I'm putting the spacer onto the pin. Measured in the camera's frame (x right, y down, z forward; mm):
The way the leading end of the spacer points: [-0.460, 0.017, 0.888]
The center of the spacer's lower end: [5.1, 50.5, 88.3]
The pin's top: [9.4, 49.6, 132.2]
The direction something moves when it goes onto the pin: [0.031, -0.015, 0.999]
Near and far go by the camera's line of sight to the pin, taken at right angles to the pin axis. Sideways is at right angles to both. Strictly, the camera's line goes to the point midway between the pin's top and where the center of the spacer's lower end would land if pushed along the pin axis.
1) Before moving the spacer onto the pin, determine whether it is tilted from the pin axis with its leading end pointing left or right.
Left
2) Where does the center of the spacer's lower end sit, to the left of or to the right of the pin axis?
Left
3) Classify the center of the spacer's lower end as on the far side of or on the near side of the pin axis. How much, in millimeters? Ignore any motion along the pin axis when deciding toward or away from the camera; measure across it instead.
0.0 mm
